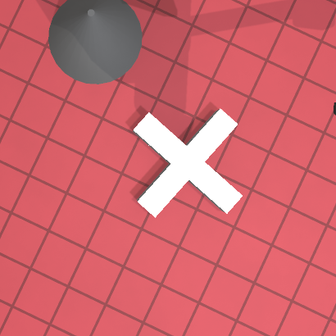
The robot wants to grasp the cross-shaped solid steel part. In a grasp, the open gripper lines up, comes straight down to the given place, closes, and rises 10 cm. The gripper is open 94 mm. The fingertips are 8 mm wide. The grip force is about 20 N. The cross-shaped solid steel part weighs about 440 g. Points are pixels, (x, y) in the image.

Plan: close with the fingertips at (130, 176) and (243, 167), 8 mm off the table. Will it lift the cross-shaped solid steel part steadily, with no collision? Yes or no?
Yes
